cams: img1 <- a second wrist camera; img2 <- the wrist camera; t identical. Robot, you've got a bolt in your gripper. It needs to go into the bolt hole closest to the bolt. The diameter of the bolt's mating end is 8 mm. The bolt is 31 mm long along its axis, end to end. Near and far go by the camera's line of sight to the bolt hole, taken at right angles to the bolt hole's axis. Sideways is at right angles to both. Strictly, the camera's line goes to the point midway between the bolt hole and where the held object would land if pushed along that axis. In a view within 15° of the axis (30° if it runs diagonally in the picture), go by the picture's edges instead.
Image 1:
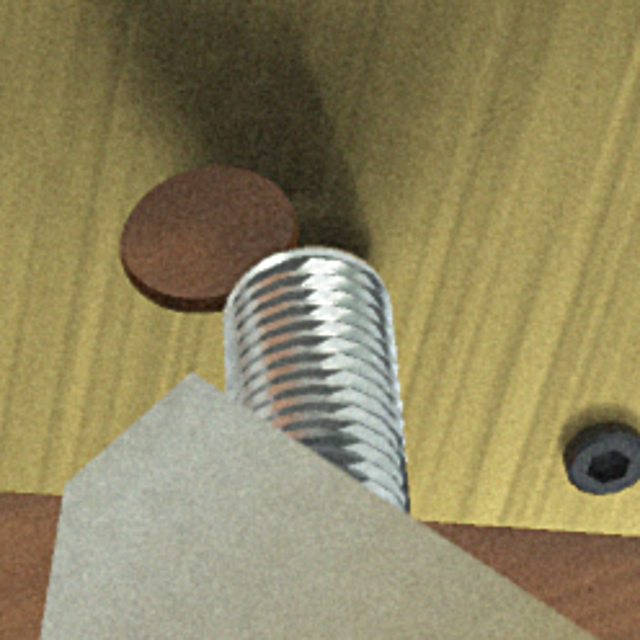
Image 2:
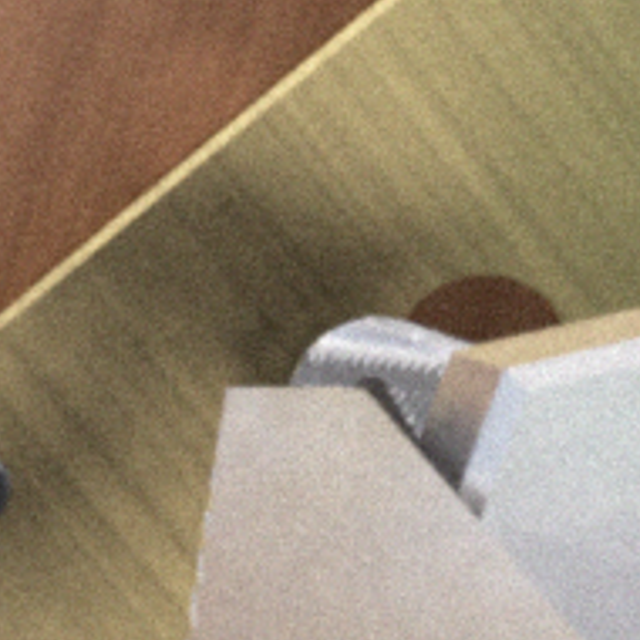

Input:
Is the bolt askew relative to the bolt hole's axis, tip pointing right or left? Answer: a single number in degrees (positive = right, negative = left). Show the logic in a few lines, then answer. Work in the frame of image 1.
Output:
Tip at (306, 308)
10 mm back along its center line: (313, 431)
If it were straight, that would be at (329, 420)
The difference has a component of 18.0 px left
At about 22.57 px/mm, that's 18.0 / 22.57 = 0.8 mm
Its tail end leans asin(0.8 / 10) = 5° that way, so its tip points right
=> 5
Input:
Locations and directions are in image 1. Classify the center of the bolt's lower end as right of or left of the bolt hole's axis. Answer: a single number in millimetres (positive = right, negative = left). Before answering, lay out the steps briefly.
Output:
Tip at (306, 308), bolt hole at (208, 241)
Gap along the axis ≈ 1.6 mm
Pushed straight in, it lands at (302, 291)
Its miss has a component of 83.9 px right
Scale that way ≈ 21.14 px/mm
Offset = 83.9 / 21.14 = 4.0 mm
=> 4.0
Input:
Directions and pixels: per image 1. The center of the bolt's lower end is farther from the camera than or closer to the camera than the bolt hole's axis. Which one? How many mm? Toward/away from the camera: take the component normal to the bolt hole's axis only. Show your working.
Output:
Image 1: tip at (306, 308), bolt hole at (208, 241)
Image 2: tip at (367, 400), bolt hole at (477, 362)
Let g be the gap along the axis, d the offset away from image 1's camera, and s the offset to the right in image 1
s ≈ 4.0 mm
In image 1 it looks 4.2 mm out along the axis: 0.52 g + 0.85 d - 0.02 s = 4.2
In image 2 it looks -3.1 mm out along the axis: 0.39 g - 0.92 d + 0.03 s = -3.1
Solving: g = 1.5 mm, d = 4.1 mm
=> Farther, 4.1 mm
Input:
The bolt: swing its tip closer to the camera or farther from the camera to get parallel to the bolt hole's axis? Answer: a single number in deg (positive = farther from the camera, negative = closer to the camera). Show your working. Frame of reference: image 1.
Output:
If it were straight, the bolt would be seen about 33° from end-on
It's seen about 36° from end-on
Its tail end leans 36 - 33 = 3° farther from the camera, so its tip points closer to the camera
=> 3
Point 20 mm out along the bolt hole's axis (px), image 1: (245, 472)
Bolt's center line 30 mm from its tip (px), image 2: (621, 508)
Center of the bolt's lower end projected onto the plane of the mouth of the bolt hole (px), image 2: (357, 392)
